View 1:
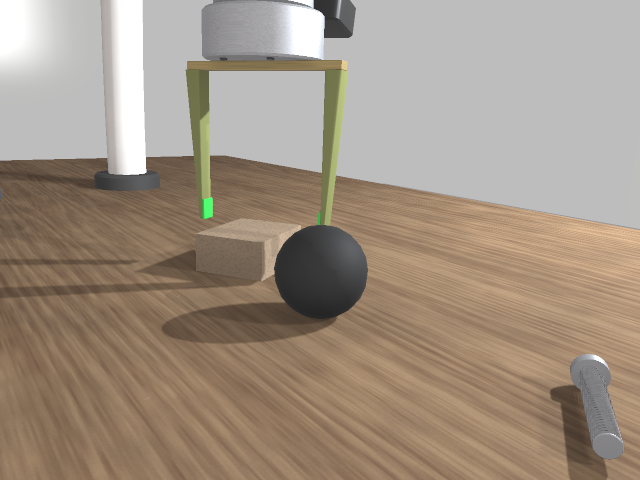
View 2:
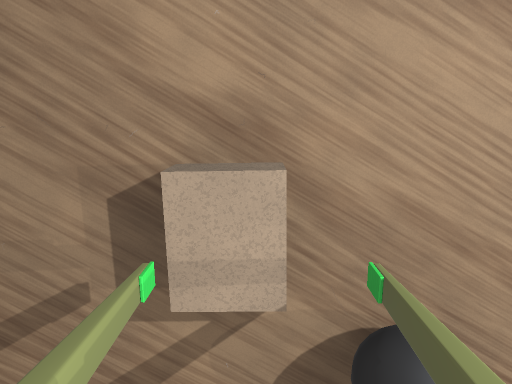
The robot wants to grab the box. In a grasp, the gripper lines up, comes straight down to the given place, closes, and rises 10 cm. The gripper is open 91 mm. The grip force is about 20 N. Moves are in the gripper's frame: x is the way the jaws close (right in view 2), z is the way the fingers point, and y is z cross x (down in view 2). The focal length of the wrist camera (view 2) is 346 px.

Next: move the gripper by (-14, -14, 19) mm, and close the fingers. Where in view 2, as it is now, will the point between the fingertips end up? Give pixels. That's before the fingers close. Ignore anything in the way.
(232, 228)

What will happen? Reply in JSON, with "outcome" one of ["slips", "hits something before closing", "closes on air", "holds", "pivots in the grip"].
{"outcome": "holds"}
